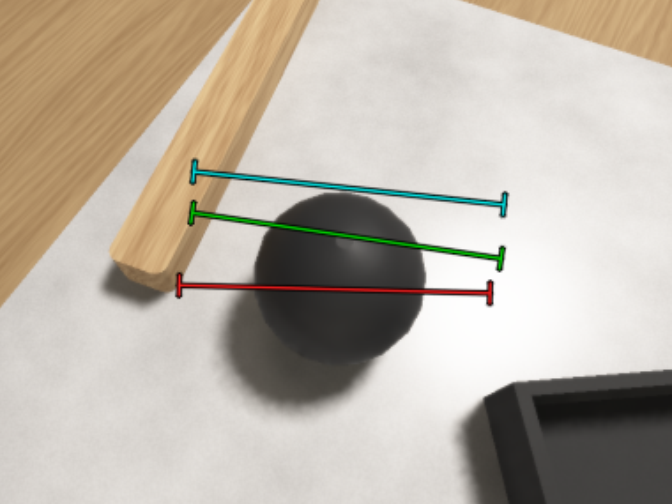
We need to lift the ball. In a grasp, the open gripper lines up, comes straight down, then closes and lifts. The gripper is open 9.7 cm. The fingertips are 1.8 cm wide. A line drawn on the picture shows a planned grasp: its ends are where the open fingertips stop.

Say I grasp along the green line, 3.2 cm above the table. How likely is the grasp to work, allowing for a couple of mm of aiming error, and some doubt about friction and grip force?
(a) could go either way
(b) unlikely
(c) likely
c
